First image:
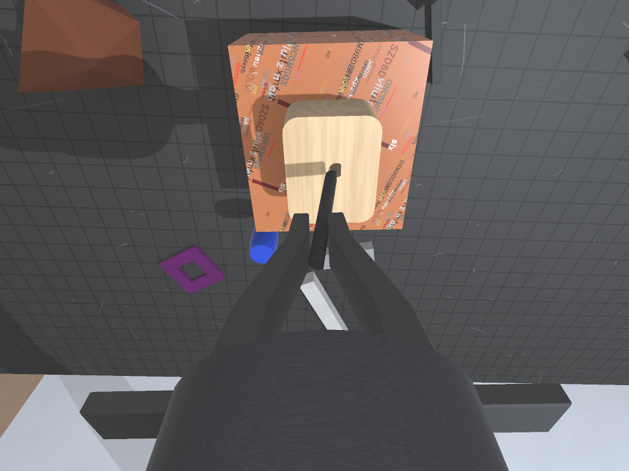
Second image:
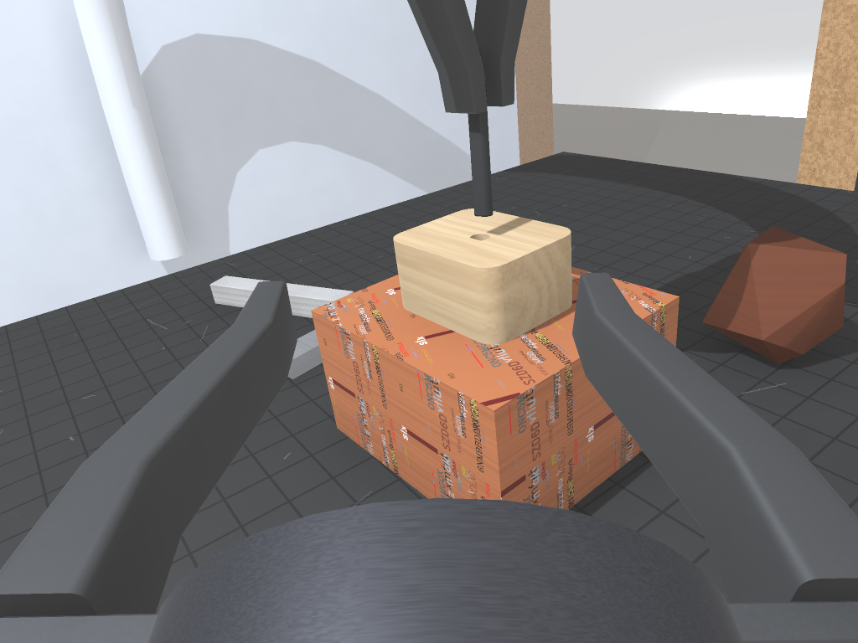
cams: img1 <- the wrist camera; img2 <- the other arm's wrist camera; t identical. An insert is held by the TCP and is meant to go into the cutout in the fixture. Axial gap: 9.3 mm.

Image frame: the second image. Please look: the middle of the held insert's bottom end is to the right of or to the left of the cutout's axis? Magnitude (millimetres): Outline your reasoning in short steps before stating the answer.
Leading end at (483,216), cutout at (479,237)
Gap along the axis ≈ 9.3 mm
Pushed straight in, it lands at (485,235)
Its miss has a component of 5.9 px right
Scale that way ≈ 2.25 px/mm
Offset = 5.9 / 2.25 = 2.6 mm
So: right, 2.6 mm

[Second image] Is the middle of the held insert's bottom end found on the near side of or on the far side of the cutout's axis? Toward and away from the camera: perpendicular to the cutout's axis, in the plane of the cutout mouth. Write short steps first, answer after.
The second image: leading end at (483,216), cutout at (479,237)
The first image: leading end at (332,175), cutout at (336,170)
Let g be the gap along the axis, d the offset away from the second image's camera, and s the offset to the right in the second image
s ≈ 2.6 mm
In the second image it looks 9.1 mm out along the axis: 0.94 g + 0.34 d = 9.1
In the first image it looks -2.6 mm across the axis (right is positive): -0.77 d - 0.64 s = -2.6
Solving: g = 9.2 mm, d = 1.2 mm
So: far side

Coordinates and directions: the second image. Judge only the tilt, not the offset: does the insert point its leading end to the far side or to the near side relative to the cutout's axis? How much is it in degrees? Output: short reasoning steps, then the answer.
Leading end at (483,216)
30 mm back along its center line: (479,145)
If it were straight, that would be at (478,147)
The difference has a component of 2.8 px to the far side
At about 0.49 px/mm, that's 2.8 / 0.49 = 5.7 mm
Its rear end leans asin(5.7 / 30) = 11° that way, so its leading end points to the near side
So: near side, 11 degrees
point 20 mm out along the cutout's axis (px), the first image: (338,186)
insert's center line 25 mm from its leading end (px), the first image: (328,202)
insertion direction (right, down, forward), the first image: [0.00, -0.59, 0.81]
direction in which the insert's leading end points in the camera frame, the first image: [0.13, -0.68, 0.72]
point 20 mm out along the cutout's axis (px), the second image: (475,193)
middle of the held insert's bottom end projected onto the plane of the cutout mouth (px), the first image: (331,168)
